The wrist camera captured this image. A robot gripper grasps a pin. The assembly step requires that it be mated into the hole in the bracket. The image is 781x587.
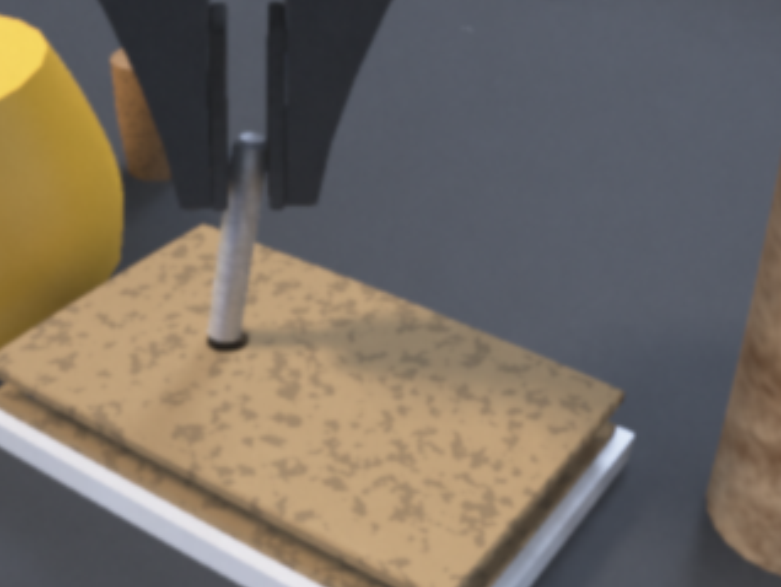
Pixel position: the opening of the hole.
(227, 340)

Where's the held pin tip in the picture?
(223, 337)

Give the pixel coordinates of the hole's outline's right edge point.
(248, 339)

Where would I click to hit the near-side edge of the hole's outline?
(228, 351)

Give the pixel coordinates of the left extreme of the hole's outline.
(207, 341)

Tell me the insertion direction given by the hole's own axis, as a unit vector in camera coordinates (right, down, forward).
[-0.06, 0.70, 0.72]

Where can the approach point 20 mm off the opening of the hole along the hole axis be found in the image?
(222, 209)

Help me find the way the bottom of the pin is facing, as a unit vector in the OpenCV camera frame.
[-0.20, 0.72, 0.66]

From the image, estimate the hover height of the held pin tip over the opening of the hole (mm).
0 mm

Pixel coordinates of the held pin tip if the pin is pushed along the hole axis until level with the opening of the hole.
(224, 339)

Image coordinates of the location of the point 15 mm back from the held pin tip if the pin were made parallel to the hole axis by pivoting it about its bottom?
(219, 240)

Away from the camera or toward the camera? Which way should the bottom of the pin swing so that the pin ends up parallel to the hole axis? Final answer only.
away

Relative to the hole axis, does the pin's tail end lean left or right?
right

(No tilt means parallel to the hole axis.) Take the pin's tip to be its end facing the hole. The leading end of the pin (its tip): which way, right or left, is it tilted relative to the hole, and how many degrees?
Left, 9°
